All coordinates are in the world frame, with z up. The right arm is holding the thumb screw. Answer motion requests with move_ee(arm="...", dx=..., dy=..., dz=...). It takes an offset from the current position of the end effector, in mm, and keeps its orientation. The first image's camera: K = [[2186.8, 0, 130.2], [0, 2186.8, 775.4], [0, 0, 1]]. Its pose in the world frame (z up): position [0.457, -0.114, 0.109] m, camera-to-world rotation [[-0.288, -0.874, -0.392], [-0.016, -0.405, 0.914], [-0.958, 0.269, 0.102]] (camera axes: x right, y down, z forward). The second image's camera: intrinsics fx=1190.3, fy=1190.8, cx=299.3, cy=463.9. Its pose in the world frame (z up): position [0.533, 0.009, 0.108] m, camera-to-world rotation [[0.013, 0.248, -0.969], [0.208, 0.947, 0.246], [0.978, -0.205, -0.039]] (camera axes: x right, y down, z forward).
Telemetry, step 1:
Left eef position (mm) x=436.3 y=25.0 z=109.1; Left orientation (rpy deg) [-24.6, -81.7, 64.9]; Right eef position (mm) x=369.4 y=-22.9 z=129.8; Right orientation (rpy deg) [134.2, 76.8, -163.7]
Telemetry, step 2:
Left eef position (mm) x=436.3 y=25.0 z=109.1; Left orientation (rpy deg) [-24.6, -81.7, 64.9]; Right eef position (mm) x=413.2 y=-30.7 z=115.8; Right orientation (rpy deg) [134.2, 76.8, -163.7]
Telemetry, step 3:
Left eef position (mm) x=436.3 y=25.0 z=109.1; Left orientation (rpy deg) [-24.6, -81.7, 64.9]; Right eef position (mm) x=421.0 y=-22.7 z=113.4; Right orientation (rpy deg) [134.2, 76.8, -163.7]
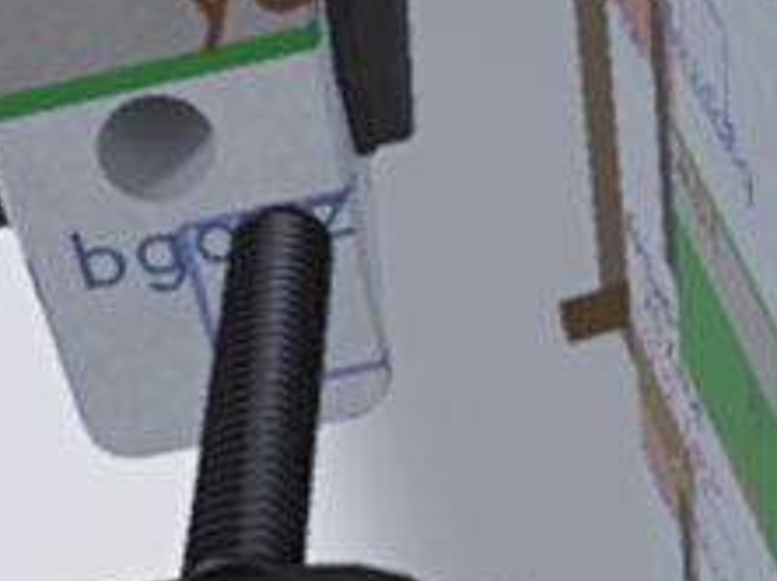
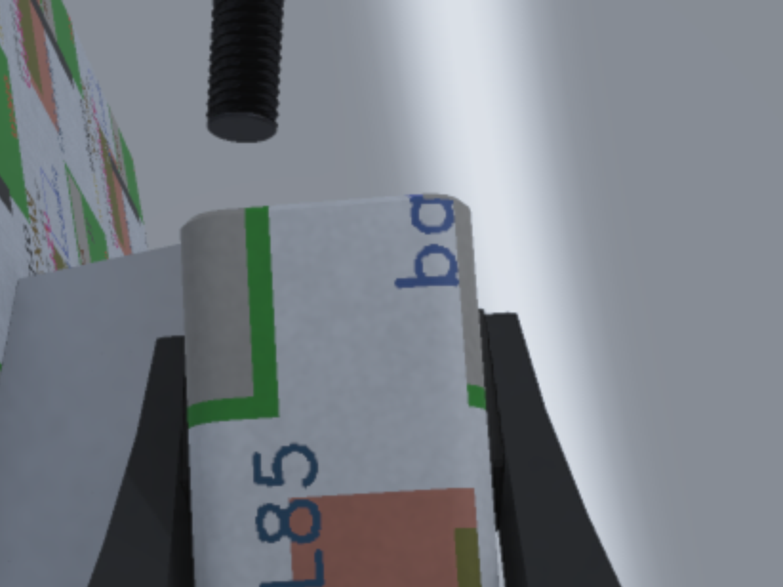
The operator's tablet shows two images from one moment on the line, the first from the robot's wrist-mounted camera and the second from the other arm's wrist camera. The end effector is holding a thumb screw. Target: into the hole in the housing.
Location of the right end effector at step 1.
x=369.4 y=-22.9 z=129.8
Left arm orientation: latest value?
[-24.6, -81.7, 64.9]
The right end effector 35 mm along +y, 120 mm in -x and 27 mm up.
move_ee(arm="right", dx=-120.0, dy=35.0, dz=27.0)
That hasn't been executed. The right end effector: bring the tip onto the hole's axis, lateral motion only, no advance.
move_ee(arm="right", dx=1.0, dy=0.7, dz=6.9)
